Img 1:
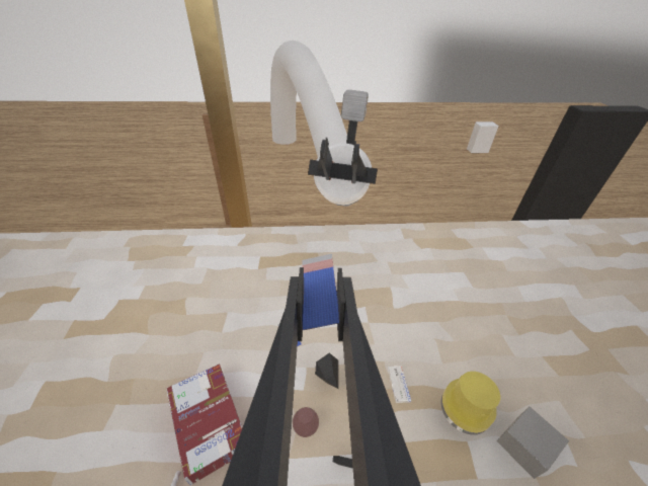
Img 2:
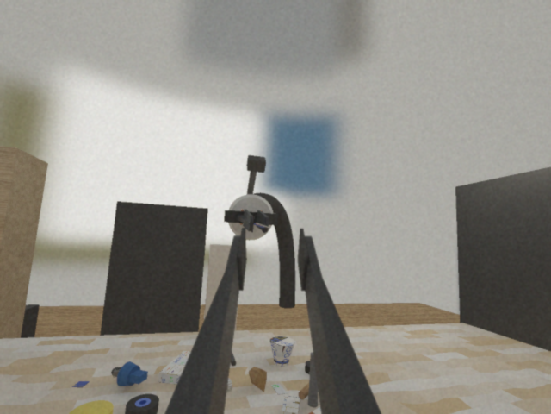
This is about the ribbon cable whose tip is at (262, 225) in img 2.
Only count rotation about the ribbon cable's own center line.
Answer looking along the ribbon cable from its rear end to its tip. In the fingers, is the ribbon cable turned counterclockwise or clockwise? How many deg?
Counterclockwise, 14.7 deg

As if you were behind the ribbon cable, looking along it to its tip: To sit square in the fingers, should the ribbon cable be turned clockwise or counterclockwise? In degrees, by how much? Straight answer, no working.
Clockwise, 14.7 deg

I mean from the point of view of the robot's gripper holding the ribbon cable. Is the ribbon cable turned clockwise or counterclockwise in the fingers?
Counterclockwise

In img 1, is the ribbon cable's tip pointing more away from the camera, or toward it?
Away
